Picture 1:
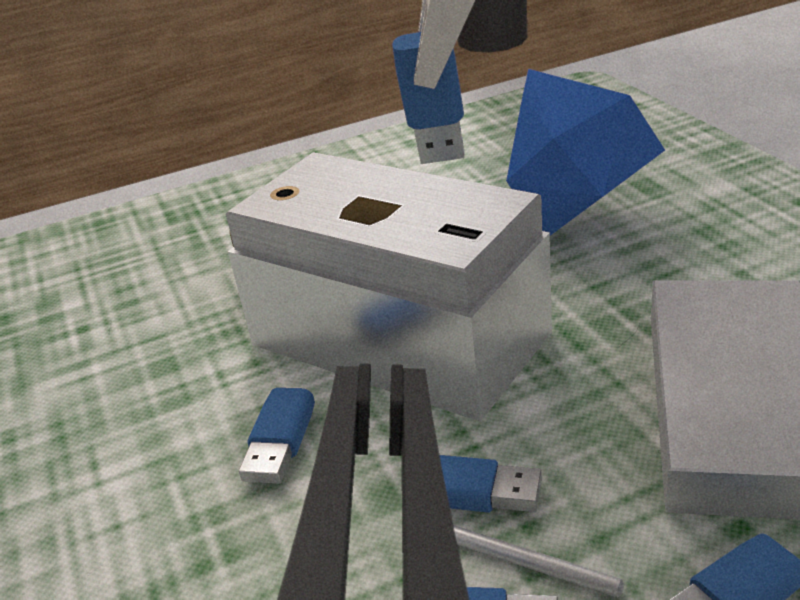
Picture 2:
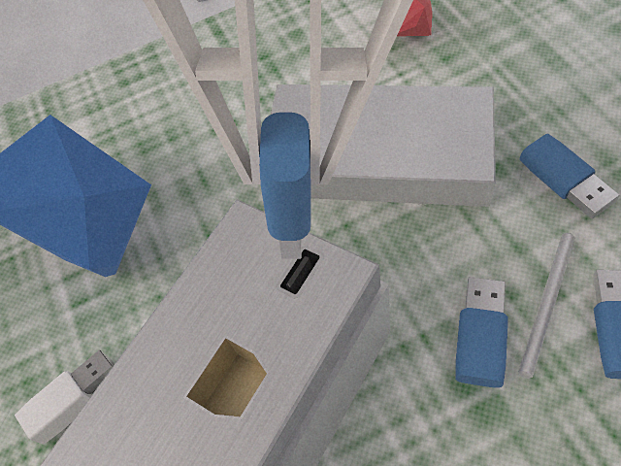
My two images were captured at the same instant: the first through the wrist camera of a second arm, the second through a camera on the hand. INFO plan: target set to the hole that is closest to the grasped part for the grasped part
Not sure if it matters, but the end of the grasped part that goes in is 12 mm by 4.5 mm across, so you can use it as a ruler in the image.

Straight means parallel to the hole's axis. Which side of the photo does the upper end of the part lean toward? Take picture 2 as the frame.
The right.
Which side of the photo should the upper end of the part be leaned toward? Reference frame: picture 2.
The left.
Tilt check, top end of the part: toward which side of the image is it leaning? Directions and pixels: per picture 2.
Right
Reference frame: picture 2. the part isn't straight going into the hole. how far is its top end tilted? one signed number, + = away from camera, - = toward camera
-5.6°
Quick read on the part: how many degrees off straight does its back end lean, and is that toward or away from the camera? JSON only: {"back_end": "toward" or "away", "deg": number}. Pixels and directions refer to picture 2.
{"back_end": "toward", "deg": 5.6}
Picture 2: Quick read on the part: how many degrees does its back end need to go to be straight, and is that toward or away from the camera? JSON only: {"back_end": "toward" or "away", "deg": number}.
{"back_end": "away", "deg": 5.6}
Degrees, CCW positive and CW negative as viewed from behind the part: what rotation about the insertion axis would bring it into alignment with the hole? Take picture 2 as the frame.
-30.6°
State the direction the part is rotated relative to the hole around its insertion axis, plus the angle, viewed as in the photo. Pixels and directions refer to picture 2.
counterclockwise, 30.6°
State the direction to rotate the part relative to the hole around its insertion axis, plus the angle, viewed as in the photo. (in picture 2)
clockwise, 30.6°
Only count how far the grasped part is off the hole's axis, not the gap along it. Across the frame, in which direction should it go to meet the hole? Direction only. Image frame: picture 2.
left
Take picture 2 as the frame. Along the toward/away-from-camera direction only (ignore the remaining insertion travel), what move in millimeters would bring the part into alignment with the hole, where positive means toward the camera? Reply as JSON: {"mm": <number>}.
{"mm": -3.3}
